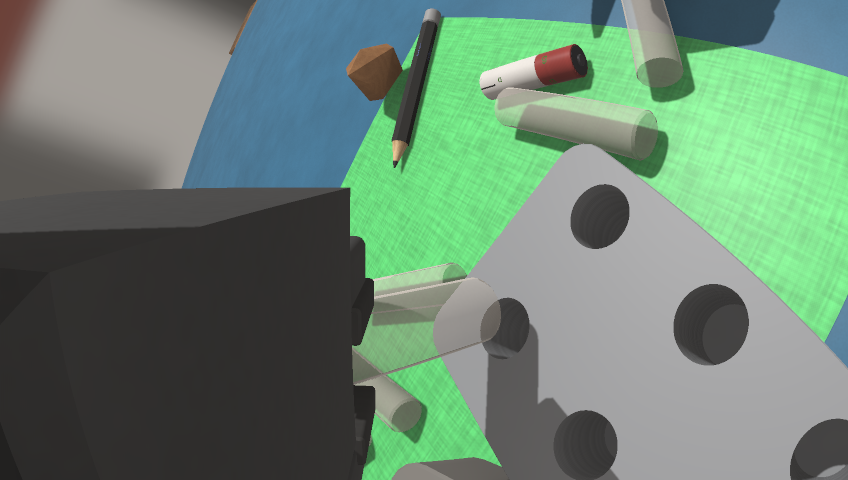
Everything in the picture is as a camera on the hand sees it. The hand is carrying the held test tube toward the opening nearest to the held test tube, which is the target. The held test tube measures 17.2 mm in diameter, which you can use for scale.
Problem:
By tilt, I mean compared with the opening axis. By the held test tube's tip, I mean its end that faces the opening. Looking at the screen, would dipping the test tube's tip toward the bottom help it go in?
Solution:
Yes
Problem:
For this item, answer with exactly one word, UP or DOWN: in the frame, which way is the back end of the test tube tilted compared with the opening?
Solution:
DOWN
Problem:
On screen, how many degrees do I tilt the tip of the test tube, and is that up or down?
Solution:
20°, down
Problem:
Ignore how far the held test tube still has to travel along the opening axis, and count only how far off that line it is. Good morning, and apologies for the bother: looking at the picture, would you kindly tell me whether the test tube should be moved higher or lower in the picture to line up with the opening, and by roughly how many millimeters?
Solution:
Lower, by 3.5 mm
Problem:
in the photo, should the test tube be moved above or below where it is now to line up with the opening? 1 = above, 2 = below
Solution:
2
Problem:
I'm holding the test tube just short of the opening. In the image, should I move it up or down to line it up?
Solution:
down
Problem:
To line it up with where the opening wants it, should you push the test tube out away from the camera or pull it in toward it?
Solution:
Push out
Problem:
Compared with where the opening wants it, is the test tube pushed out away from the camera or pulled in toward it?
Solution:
Pulled in
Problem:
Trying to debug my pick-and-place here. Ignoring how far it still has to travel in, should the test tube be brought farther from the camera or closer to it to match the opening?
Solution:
Farther
